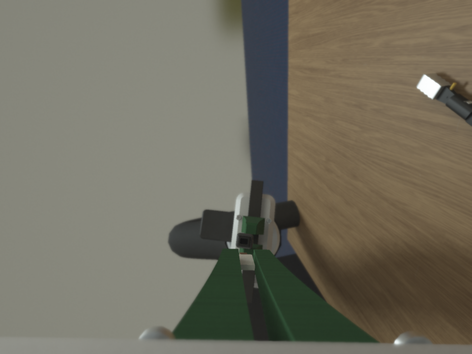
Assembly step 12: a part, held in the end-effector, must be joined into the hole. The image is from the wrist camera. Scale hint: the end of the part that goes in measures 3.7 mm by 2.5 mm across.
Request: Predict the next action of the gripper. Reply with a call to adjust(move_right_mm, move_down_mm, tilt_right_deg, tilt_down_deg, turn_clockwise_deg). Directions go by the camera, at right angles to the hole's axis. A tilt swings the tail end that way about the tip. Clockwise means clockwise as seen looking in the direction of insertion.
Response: adjust(-0.2, -6.3, -6, -5, 5)

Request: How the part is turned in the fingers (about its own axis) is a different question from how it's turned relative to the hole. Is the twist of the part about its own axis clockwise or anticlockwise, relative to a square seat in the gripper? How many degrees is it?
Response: Can't tell exactly from this view: somewhere between 21° clockwise and 14° anticlockwise. A closer look or another angle would help.

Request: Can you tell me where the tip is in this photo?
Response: (243, 255)

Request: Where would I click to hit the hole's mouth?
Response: (243, 241)

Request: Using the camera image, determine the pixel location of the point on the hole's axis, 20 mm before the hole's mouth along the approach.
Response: (241, 242)

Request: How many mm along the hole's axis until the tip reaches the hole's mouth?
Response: Unclear when looking along the axis: about 9 to 25 mm. A look from the side would settle it.

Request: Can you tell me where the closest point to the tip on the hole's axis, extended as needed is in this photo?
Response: (242, 242)

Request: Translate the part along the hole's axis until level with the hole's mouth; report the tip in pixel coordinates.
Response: (244, 253)
